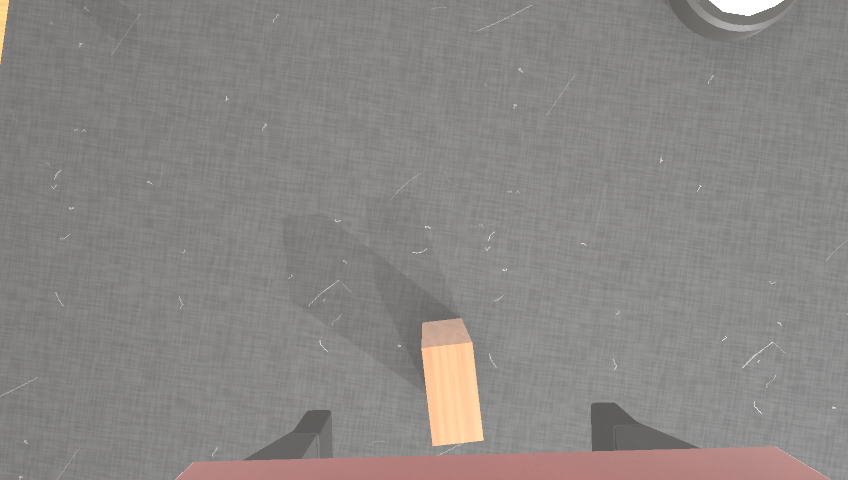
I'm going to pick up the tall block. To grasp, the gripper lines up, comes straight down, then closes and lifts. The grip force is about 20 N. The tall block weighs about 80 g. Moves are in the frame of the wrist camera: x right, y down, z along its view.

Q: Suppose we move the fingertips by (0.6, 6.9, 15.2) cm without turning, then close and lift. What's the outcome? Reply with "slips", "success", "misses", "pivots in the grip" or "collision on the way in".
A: misses
